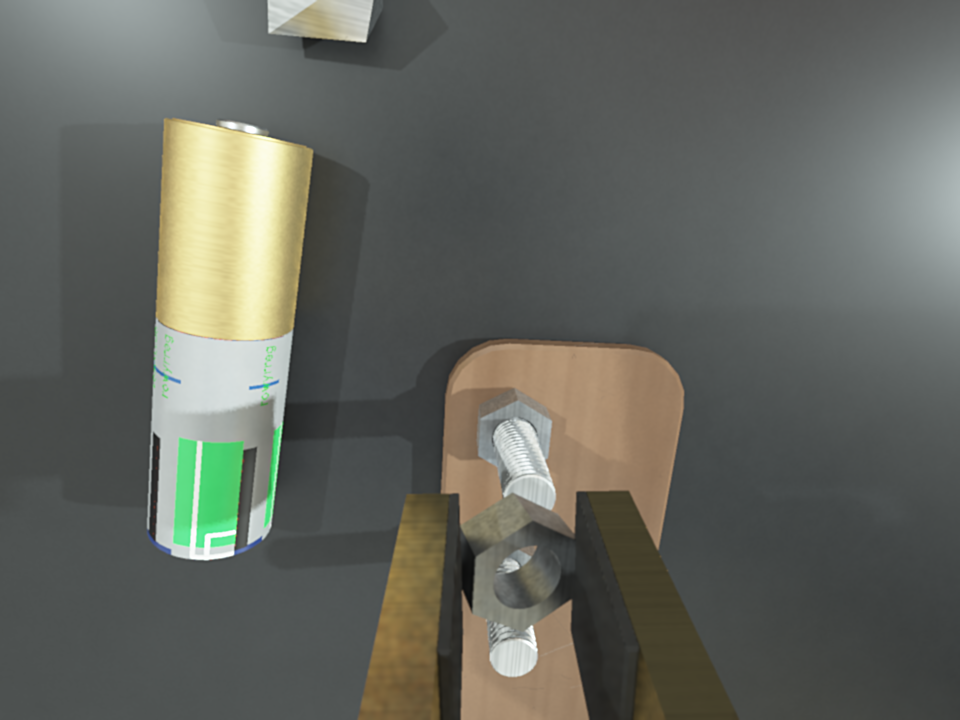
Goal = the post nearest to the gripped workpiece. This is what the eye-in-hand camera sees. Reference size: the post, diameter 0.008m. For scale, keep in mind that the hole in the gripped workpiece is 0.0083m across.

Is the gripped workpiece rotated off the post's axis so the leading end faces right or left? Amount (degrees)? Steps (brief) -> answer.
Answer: Leading end at [507, 544]
10 mm back along its center line: [538, 595]
If it were straight, that would be at [516, 600]
The difference has a component of 22.9 px right
At about 9.18 px/mm, that's 22.9 / 9.18 = 2.5 mm
Its rear end leans asin(2.5 / 10) = 14° that way, so its leading end points left
Answer: Left, 14 degrees
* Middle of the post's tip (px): [529, 499]
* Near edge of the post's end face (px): [525, 476]
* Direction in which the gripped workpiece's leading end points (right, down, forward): [-0.30, -0.27, 0.92]
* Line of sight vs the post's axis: 32 degrees
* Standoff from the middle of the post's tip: 12.5 mm
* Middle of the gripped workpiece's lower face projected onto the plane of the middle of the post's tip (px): [499, 492]
